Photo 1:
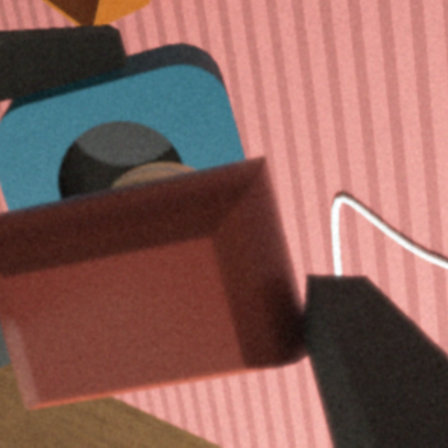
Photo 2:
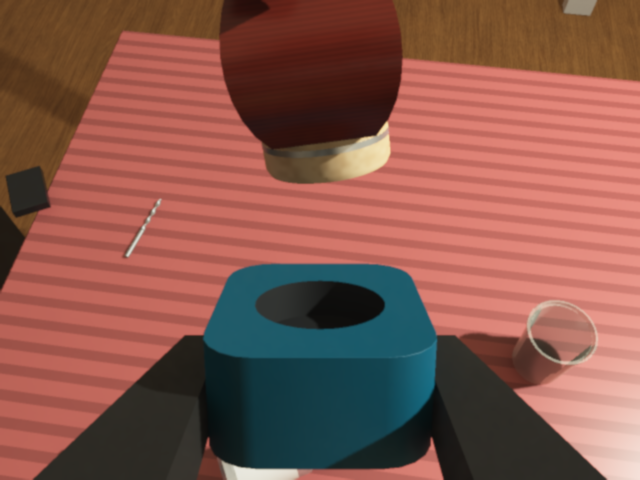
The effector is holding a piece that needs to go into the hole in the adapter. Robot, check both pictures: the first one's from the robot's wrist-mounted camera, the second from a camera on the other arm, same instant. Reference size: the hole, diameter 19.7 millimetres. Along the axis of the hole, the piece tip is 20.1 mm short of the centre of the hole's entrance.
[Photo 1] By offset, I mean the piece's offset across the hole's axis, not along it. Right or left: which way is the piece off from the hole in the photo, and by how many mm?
Right, 7 mm
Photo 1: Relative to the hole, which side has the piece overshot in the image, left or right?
Right
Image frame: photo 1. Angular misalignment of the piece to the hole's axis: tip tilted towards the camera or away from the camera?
away
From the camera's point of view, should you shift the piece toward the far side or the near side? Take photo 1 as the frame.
The far side
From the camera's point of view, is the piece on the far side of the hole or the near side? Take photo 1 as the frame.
The near side
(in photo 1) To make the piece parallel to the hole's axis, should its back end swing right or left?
right
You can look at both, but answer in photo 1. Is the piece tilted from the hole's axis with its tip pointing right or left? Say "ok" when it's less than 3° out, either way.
right
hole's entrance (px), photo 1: (121,182)
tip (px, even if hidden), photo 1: (168,231)
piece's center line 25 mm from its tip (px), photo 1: (131,305)
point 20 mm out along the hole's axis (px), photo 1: (116,235)
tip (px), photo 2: (328,163)
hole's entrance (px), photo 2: (320,302)
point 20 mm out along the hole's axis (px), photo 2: (320,171)
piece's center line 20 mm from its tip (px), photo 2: (310,27)
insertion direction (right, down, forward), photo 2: [0.00, 0.96, 0.27]
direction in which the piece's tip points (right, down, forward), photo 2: [0.13, 0.91, 0.40]
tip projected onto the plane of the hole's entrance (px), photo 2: (327,286)
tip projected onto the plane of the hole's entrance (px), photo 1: (167,178)
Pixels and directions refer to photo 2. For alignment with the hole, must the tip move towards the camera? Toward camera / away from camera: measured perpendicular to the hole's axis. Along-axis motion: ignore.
yes
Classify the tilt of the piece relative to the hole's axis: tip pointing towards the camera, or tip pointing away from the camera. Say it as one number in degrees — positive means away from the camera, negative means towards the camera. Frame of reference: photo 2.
7.9
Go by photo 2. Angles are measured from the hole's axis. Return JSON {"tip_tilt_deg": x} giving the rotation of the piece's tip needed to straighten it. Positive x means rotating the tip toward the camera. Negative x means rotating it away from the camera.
{"tip_tilt_deg": 7.9}
